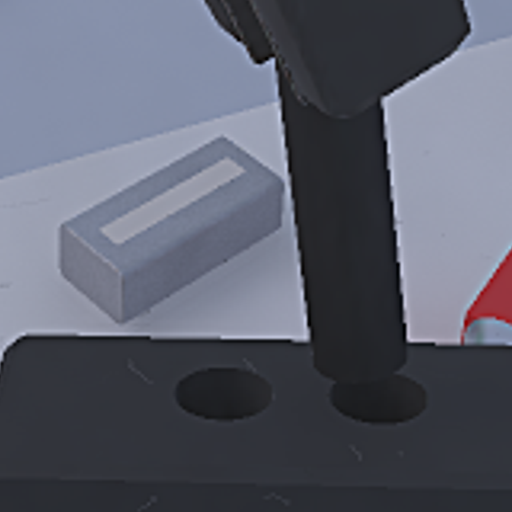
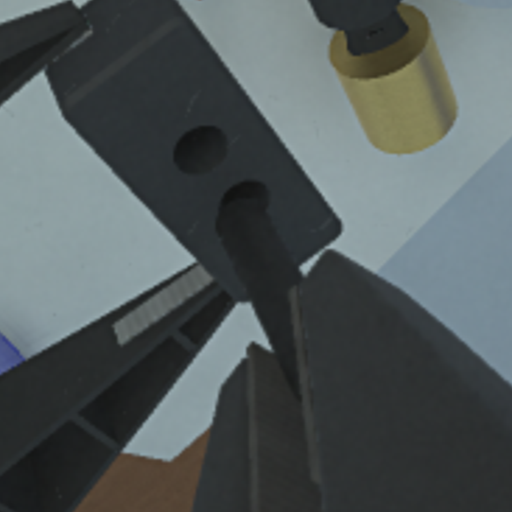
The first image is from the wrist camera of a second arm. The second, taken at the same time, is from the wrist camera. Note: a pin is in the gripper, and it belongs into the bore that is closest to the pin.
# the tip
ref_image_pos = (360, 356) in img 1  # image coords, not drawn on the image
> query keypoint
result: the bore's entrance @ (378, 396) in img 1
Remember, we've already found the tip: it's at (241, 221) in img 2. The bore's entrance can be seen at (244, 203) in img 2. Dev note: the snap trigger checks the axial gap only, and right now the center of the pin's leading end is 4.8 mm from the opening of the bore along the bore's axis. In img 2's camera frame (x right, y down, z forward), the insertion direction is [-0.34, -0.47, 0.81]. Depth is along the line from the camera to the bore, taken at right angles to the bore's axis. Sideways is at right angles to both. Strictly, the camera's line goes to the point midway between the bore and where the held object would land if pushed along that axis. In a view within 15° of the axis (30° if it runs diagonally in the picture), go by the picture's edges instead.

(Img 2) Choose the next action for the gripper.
Tilt the pin's tail end 3 degrees right and 7 degrees to the far side, pivoting on its tip. Move the pin 1.8 mm right and 1.6 mm to the far side. Then guide it straight in.
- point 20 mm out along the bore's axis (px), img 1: (386, 178)
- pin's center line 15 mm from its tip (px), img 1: (341, 192)
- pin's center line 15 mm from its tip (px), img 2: (271, 279)
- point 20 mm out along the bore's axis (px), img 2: (298, 285)
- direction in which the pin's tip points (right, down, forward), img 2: [-0.25, -0.40, 0.88]
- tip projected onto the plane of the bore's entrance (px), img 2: (230, 203)
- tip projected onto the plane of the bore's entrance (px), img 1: (358, 407)

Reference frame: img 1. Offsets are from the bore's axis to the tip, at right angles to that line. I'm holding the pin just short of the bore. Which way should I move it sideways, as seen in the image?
Right.

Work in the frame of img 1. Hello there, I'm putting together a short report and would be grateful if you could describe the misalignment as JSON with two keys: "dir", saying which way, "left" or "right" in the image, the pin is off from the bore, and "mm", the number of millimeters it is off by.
{"dir": "left", "mm": 1.6}
